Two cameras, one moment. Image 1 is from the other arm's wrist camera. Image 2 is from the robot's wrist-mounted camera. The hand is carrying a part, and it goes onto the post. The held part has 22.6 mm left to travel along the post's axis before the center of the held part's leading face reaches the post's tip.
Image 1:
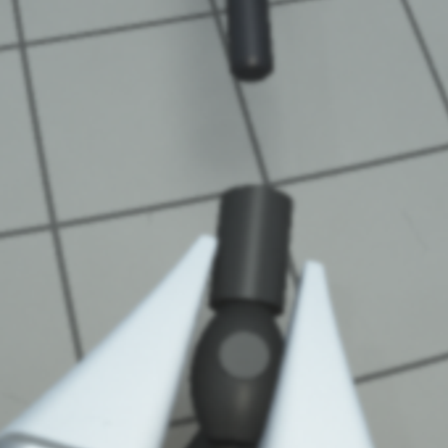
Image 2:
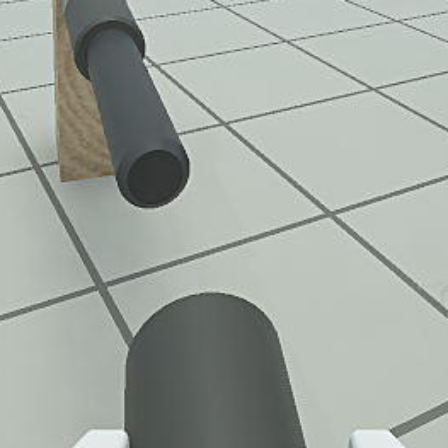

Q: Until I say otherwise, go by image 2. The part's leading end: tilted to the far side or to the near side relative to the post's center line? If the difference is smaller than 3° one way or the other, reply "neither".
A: neither
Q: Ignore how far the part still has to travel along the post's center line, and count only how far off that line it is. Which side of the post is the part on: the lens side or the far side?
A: the far side
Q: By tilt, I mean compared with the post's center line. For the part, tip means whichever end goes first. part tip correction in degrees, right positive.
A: -9
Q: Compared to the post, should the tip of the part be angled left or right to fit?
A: Left.
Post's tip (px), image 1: (252, 74)
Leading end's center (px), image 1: (257, 199)
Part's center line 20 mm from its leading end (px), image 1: (245, 309)
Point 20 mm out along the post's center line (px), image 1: (258, 174)
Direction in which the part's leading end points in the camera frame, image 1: [0.11, -0.82, 0.57]
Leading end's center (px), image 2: (204, 361)
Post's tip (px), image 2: (155, 177)
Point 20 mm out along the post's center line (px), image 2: (196, 292)
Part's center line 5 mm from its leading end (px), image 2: (210, 413)
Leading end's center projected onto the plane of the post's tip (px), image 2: (155, 214)
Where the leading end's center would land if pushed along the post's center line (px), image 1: (249, 86)
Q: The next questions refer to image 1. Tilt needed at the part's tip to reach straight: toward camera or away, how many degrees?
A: Away, 2°
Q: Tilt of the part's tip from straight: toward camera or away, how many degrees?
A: Toward, 2°
